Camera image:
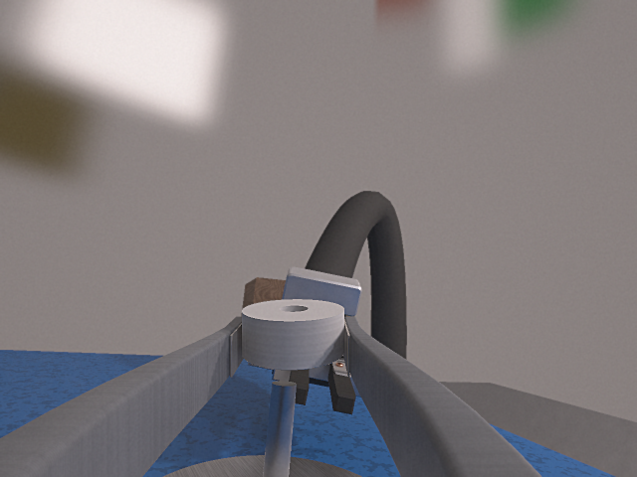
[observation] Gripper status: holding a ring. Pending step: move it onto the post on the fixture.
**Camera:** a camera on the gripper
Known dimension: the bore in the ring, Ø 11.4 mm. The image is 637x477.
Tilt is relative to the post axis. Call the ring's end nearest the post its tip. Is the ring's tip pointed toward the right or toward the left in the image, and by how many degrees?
Toward the right, 5°

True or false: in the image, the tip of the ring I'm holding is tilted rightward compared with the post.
True

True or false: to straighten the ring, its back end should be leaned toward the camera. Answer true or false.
false

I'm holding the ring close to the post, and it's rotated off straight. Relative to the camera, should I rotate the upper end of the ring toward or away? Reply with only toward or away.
away

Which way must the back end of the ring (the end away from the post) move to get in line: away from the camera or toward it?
Away from the camera

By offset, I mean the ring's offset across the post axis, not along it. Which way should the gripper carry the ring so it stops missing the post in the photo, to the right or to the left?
It should carry it to the left.

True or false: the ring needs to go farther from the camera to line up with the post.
True

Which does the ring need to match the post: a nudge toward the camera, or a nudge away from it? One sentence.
It needs a nudge away from the camera.
